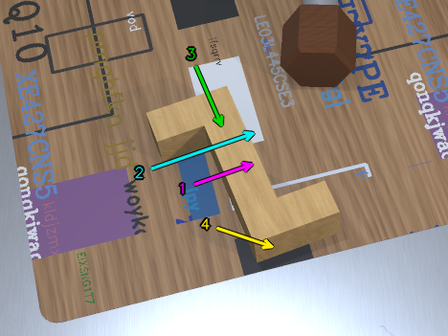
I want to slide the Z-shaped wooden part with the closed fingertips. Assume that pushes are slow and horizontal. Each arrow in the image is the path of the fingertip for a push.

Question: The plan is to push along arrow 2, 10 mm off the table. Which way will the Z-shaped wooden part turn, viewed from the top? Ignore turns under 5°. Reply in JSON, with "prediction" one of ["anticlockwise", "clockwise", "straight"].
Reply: {"prediction": "clockwise"}
